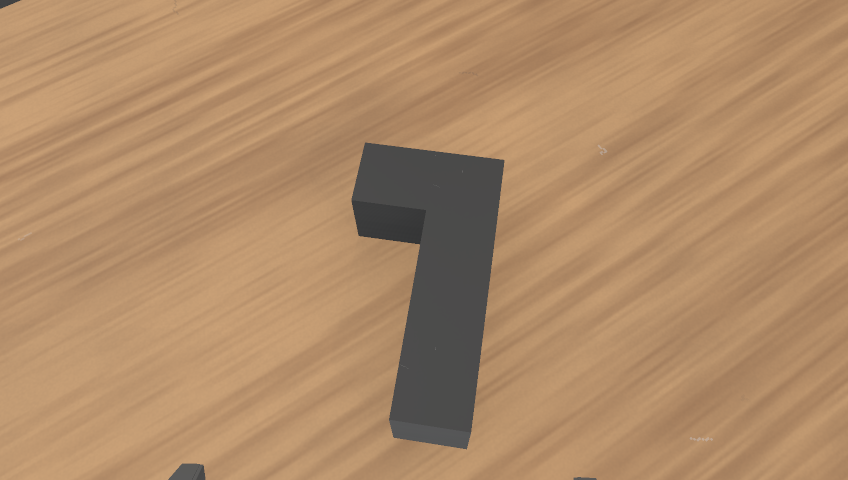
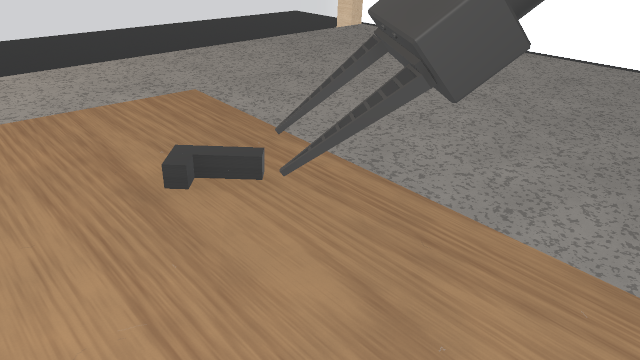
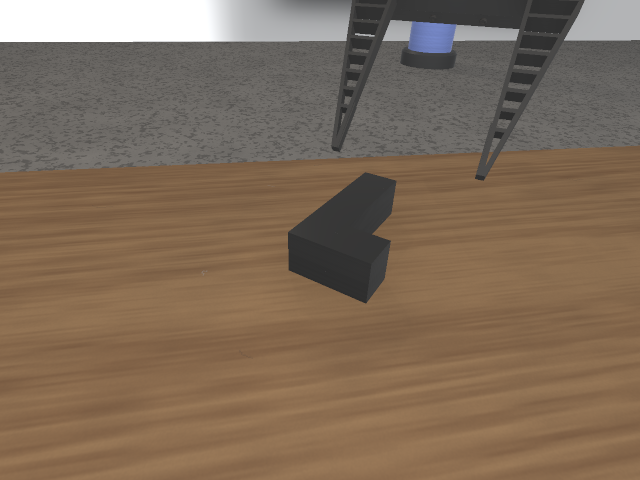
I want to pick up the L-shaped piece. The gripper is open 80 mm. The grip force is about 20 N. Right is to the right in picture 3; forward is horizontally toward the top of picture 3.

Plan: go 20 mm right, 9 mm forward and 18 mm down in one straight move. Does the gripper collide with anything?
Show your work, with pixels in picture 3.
Path of the gripper's tip: (403, 162) to (427, 184)
Height above the table: 27 mm to 9 mm
Nothing is in the way.
Answer: No
